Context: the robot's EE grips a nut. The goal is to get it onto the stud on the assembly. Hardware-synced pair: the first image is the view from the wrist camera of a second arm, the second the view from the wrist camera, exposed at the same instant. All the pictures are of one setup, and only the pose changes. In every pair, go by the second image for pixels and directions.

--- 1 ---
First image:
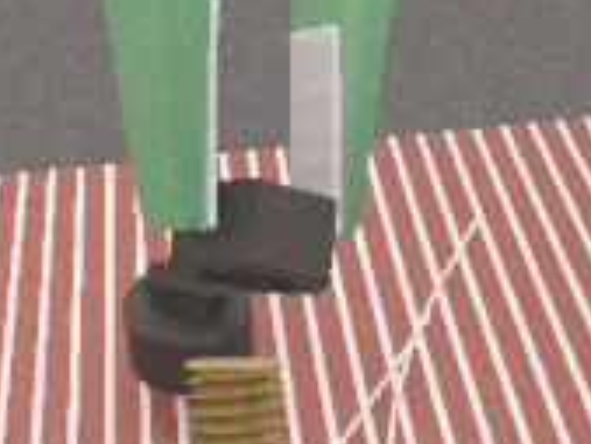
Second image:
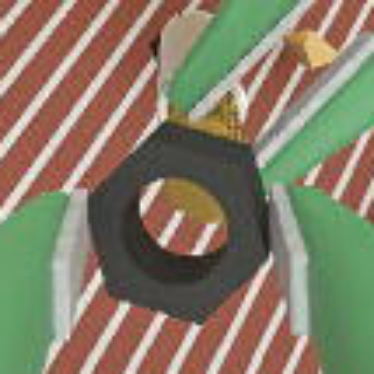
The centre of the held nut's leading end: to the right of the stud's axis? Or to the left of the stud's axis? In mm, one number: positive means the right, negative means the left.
-3.9
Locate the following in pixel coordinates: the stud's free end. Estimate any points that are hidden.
(209, 180)

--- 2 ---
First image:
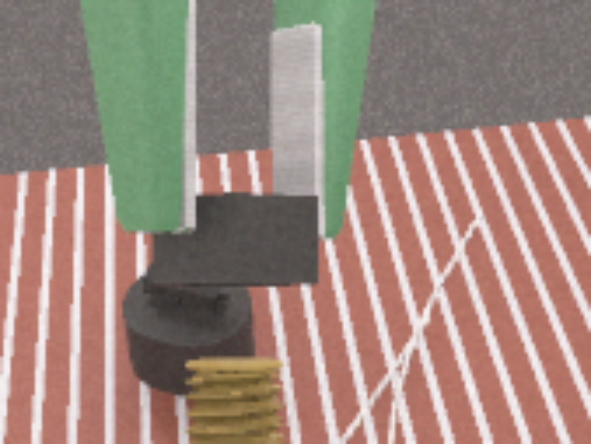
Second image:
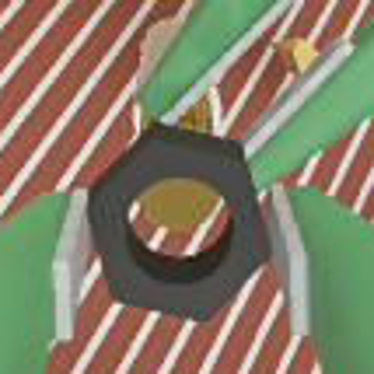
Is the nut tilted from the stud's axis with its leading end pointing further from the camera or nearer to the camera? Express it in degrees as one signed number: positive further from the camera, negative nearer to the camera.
0
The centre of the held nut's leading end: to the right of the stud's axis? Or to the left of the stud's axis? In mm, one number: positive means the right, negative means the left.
0.0
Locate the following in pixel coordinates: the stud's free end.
(178, 187)

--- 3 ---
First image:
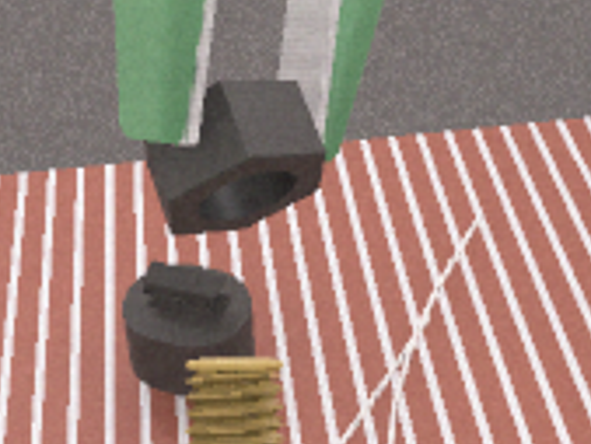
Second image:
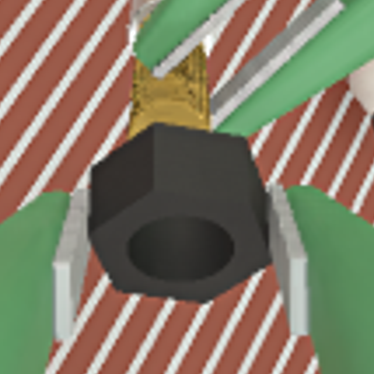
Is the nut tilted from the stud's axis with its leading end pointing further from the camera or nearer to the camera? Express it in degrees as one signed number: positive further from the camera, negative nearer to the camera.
-25
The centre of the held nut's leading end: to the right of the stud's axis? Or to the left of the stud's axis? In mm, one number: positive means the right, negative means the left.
1.8
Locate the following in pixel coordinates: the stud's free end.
(169, 142)

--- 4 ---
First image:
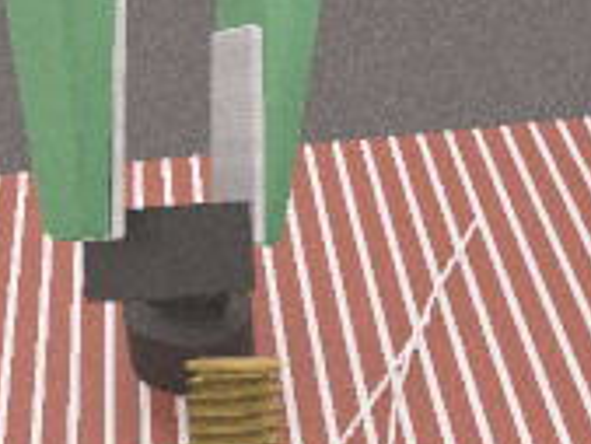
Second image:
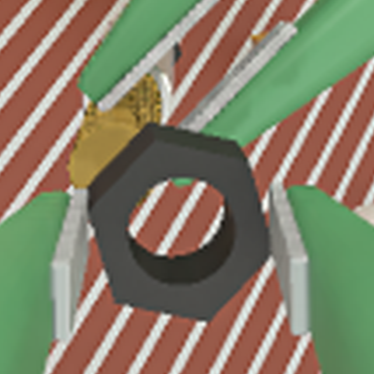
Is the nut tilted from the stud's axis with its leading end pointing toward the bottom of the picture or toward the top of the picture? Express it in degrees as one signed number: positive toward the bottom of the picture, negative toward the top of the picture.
0
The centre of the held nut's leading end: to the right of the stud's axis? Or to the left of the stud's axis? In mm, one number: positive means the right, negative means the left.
10.2
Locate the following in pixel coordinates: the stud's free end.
(113, 169)

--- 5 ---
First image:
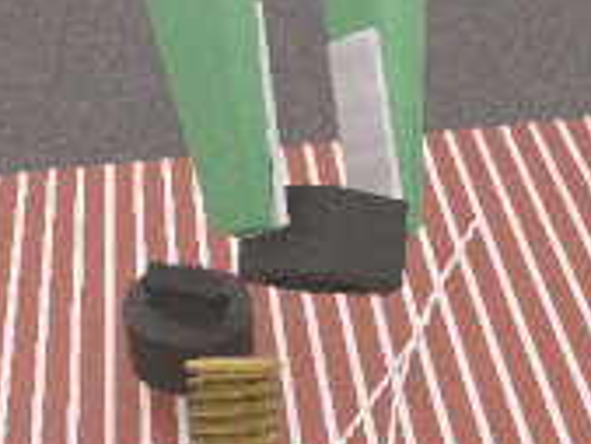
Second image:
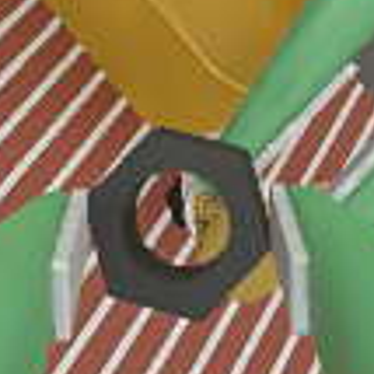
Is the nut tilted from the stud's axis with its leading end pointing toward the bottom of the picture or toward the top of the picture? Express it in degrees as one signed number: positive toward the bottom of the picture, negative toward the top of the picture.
0
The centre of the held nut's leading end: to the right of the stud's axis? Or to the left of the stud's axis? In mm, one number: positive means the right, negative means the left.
-10.0
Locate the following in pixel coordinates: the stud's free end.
(243, 256)
